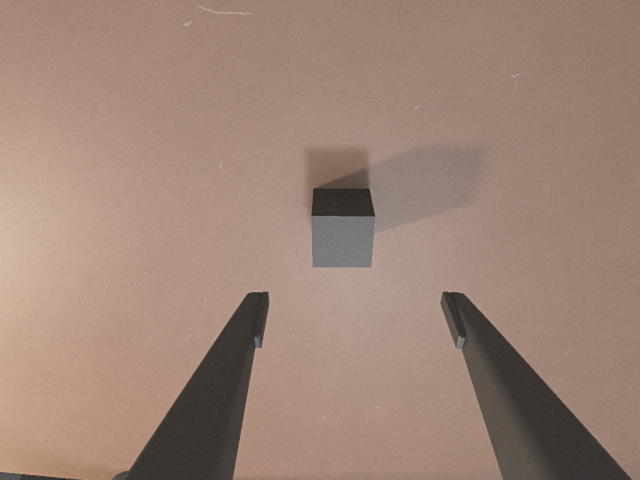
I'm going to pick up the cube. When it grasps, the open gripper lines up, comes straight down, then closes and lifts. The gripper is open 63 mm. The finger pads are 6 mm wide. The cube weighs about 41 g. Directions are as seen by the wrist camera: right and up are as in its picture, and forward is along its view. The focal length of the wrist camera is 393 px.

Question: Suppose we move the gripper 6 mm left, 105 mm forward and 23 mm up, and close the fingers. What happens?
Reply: It's held firmly, and lifts cleanly.

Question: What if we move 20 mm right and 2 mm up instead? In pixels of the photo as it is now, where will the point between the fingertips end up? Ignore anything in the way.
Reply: (409, 291)

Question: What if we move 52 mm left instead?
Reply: (213, 296)

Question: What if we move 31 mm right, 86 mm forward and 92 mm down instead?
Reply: (395, 432)

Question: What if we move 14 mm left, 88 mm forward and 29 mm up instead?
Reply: (317, 226)

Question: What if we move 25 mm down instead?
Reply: (354, 365)

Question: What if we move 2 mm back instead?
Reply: (355, 297)

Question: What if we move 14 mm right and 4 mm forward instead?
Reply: (390, 295)

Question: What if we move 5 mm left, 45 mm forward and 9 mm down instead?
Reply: (335, 301)
